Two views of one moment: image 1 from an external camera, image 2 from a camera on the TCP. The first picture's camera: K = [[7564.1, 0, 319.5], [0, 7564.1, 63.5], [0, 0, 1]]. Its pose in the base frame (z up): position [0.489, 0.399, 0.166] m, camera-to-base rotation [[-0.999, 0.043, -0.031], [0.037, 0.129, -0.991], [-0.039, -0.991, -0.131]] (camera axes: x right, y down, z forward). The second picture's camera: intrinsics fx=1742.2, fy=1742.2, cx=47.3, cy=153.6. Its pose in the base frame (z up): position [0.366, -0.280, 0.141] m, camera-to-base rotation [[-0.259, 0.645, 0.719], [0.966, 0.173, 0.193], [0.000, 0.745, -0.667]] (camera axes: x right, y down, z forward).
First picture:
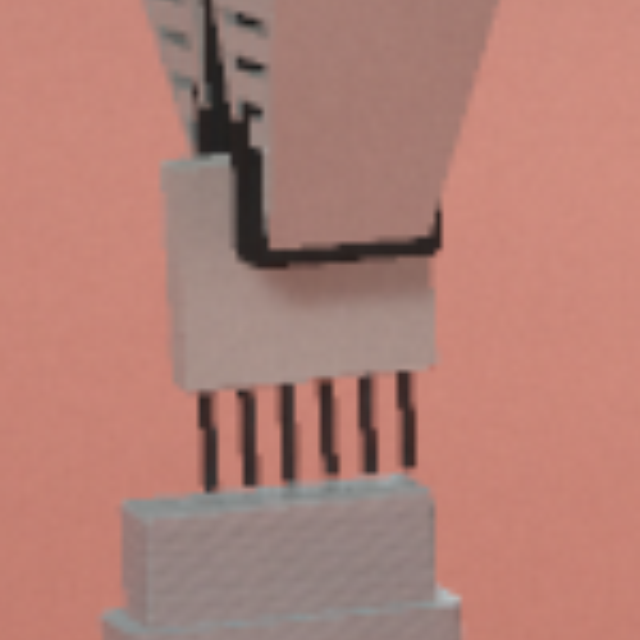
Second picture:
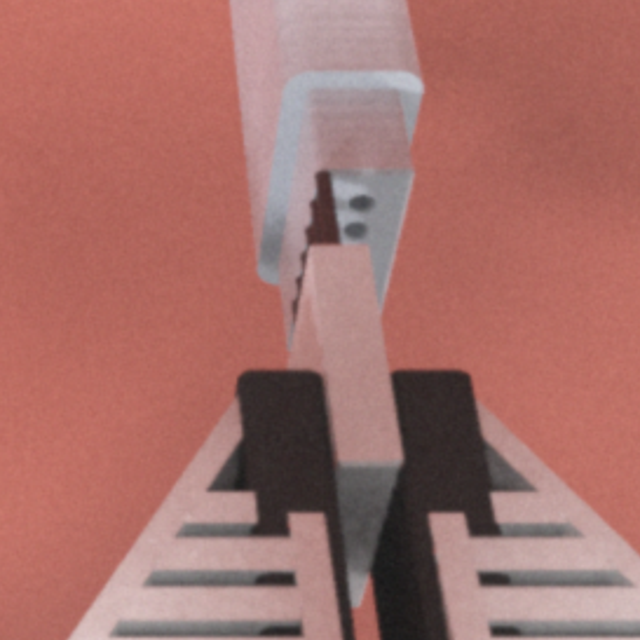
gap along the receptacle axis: 0 mm
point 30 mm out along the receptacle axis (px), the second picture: (393, 585)
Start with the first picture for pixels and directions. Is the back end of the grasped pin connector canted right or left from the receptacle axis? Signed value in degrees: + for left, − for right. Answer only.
0.8
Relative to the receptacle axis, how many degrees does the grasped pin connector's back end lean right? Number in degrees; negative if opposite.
-0.8
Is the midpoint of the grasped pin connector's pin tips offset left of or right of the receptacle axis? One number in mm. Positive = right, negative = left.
3
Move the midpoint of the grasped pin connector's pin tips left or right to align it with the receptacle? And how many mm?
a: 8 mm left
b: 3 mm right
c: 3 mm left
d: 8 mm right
c
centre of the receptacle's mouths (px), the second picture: (347, 269)
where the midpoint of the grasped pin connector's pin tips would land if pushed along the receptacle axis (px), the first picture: (310, 482)
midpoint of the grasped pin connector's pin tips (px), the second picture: (310, 242)
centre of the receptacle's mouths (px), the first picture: (276, 494)
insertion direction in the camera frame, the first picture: [0.04, 0.99, 0.13]
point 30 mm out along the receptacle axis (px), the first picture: (262, 139)
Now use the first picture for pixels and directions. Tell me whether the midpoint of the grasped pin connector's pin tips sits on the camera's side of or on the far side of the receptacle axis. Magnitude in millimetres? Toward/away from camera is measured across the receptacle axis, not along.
5 mm to the far side
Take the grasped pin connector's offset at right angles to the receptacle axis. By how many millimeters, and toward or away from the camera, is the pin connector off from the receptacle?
5 mm away from the camera.
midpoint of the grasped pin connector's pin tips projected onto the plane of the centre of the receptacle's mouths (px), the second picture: (310, 239)
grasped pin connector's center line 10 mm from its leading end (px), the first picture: (304, 362)
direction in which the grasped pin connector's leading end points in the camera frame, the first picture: [0.05, 0.99, 0.14]
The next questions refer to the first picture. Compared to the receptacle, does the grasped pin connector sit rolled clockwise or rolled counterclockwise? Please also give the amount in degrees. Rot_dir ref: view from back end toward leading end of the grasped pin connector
0.0°
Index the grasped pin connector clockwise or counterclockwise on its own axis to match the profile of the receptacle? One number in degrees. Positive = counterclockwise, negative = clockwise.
0.0
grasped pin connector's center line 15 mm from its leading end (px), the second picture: (330, 392)
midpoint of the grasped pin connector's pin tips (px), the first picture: (310, 478)
